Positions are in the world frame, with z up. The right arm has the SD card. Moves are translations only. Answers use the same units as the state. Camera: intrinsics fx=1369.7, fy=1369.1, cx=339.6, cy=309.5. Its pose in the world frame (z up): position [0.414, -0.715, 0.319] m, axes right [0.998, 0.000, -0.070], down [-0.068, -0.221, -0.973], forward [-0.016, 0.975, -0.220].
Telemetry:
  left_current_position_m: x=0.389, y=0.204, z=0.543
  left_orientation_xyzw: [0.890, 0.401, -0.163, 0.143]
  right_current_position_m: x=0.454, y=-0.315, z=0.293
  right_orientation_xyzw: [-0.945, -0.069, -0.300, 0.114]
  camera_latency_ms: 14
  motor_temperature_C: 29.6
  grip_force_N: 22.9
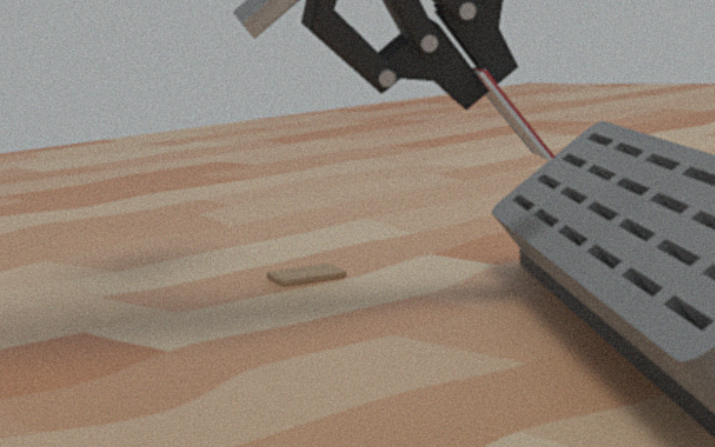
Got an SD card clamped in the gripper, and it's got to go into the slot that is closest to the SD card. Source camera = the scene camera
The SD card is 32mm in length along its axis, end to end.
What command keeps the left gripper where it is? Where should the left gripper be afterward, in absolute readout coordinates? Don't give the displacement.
x=0.389, y=0.204, z=0.543
